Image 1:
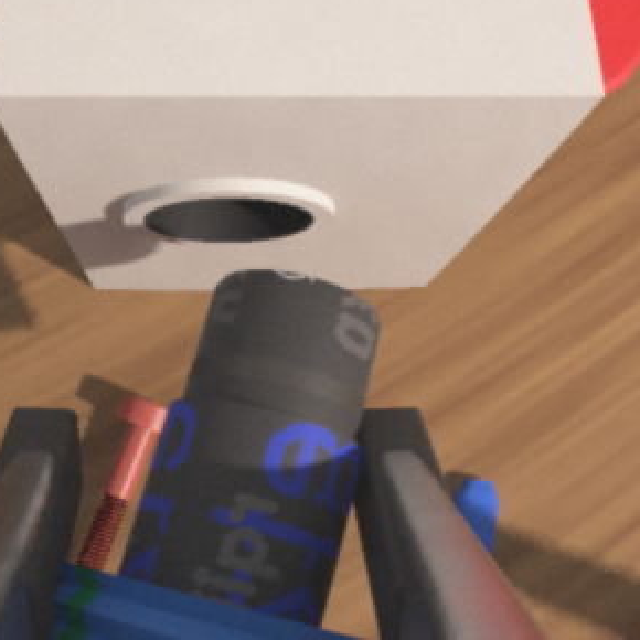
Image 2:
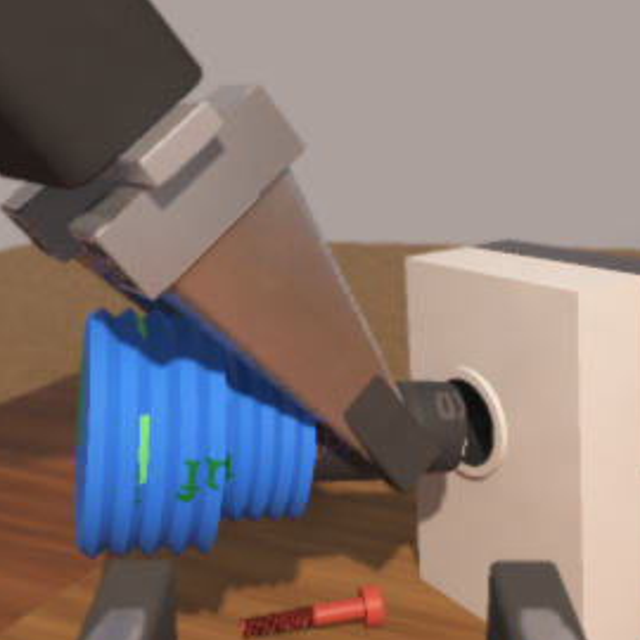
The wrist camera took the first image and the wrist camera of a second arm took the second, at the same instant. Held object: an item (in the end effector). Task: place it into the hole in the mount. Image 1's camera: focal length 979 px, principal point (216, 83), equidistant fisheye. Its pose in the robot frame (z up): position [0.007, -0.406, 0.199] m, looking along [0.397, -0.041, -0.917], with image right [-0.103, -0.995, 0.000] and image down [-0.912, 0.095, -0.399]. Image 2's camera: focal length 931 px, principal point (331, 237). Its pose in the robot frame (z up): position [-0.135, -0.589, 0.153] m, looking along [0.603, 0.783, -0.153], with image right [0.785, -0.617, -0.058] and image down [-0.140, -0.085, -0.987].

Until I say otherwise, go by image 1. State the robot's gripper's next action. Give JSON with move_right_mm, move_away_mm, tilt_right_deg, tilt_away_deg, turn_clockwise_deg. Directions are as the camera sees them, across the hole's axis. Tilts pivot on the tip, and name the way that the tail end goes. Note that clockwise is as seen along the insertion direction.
{"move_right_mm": -9.8, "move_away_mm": 4.2, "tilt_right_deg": 15, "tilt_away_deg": 10, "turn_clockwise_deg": 0}
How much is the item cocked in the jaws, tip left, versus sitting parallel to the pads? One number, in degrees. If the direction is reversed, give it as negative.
-15
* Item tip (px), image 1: (298, 304)
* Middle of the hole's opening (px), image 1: (228, 222)
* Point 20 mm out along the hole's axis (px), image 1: (229, 357)
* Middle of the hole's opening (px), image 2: (464, 422)
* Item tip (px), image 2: (448, 426)
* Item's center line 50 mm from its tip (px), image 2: (264, 428)
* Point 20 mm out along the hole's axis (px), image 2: (407, 439)
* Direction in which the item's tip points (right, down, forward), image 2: [0.95, 0.05, 0.30]
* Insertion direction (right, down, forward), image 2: [0.84, -0.13, 0.52]
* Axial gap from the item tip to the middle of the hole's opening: 0.0132 m
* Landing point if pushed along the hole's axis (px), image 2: (486, 415)
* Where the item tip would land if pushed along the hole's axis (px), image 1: (296, 213)
